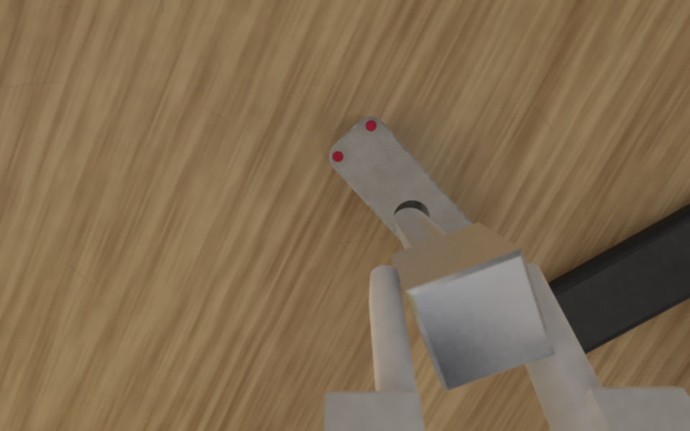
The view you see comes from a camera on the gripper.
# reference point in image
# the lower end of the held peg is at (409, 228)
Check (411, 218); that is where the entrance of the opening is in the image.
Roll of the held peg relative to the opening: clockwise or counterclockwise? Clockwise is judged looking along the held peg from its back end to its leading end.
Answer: Clockwise

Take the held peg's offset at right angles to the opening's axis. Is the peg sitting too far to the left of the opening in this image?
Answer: Yes

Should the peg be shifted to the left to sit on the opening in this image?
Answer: No

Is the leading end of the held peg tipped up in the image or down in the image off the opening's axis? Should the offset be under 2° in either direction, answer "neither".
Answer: neither
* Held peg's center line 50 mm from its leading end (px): (435, 262)
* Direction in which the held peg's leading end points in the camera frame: [-0.01, -0.19, 0.98]
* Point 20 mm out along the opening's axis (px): (419, 227)

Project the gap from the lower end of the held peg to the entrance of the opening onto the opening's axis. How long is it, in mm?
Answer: Unclear from nearly end-on: roughly 14 to 36 mm. A look from the side would settle it.
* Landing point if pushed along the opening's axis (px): (400, 217)
